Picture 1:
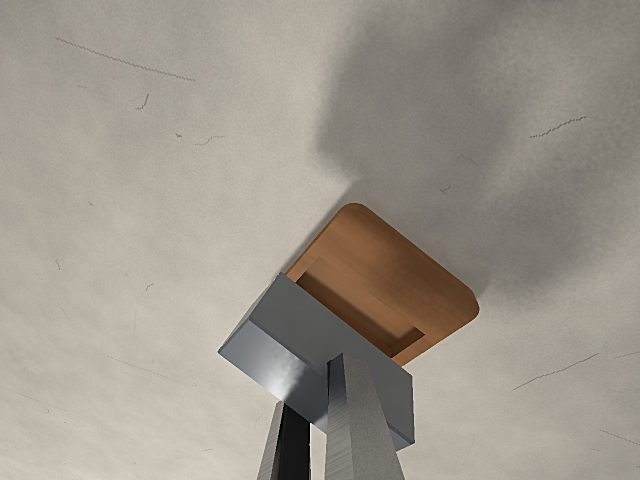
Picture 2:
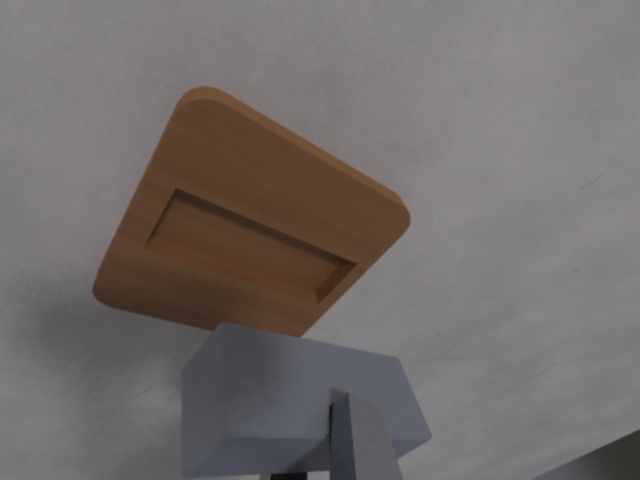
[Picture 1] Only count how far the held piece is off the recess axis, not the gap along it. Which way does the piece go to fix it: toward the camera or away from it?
Away from the camera, 10.9 mm.
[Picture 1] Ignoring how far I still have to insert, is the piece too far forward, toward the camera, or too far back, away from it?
It's too far forward.
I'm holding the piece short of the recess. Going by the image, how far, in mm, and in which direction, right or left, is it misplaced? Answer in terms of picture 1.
8.6 mm, left
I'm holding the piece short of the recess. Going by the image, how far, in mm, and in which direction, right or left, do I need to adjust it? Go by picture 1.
8.6 mm, right
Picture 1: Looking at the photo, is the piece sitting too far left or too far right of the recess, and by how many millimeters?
Too far left, 8.6 mm
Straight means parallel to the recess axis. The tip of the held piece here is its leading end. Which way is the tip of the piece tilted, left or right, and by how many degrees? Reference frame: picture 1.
Right, 3.3 degrees
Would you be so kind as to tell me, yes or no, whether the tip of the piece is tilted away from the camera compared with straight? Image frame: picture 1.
Yes
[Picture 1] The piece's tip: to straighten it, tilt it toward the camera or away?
Toward, by 2.0°.
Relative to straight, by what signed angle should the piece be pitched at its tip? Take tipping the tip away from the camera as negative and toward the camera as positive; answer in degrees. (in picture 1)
+2.0°
